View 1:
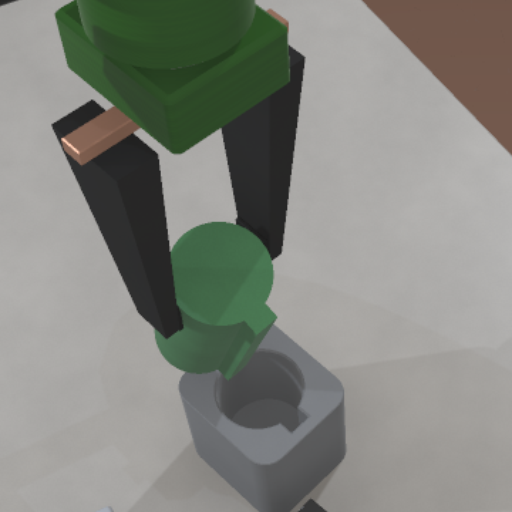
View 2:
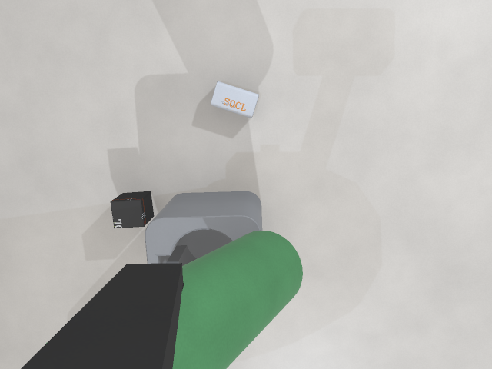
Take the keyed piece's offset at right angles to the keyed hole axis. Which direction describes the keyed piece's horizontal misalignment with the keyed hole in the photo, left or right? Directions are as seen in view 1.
Left

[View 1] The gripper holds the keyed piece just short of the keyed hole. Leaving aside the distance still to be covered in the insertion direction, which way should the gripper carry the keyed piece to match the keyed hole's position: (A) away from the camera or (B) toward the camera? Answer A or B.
B

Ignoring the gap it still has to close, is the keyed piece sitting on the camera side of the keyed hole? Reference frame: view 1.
No

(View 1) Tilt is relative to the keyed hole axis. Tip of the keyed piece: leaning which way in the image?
Left

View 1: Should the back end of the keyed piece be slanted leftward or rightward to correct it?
It should be slanted leftward.

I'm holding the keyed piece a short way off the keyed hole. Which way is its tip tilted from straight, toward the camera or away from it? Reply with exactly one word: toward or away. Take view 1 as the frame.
away

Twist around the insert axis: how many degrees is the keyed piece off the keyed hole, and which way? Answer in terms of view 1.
2°, clockwise

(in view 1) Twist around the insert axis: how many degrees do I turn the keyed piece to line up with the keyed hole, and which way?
2°, counterclockwise
